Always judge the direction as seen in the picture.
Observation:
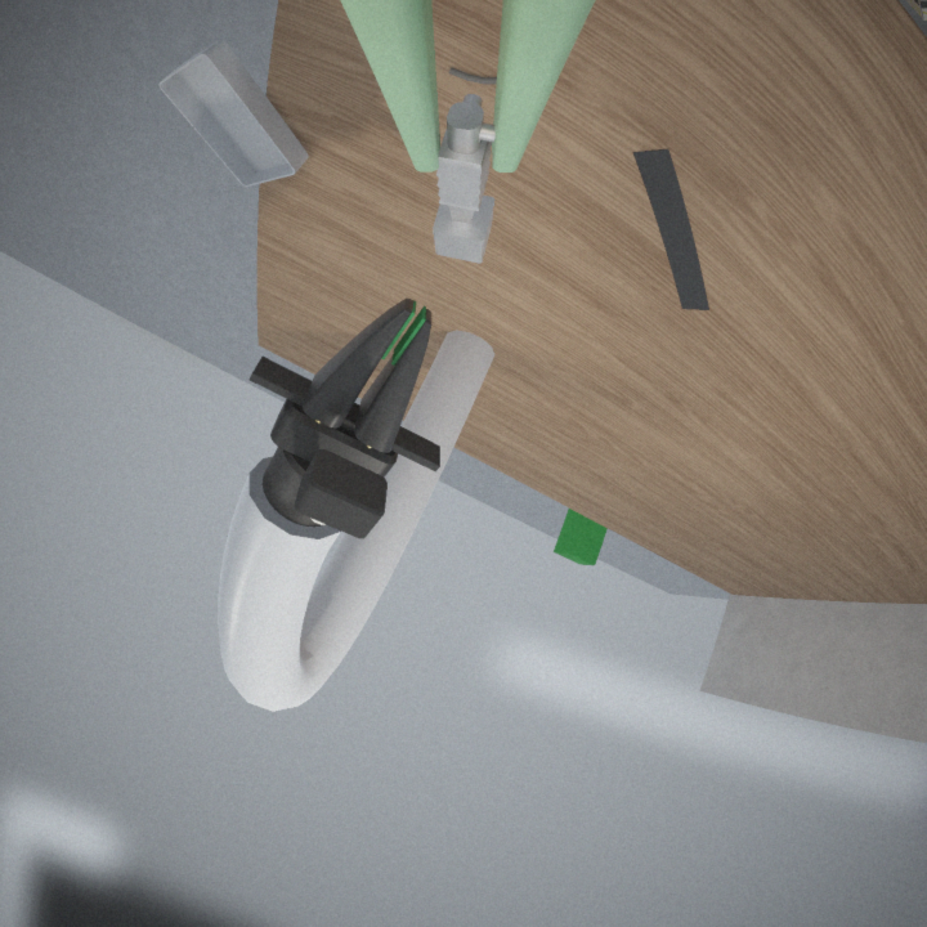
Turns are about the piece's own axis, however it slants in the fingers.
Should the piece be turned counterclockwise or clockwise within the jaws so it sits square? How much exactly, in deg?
Counterclockwise, 13°
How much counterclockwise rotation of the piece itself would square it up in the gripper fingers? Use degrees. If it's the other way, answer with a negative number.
+13
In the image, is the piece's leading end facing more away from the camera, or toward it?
Away
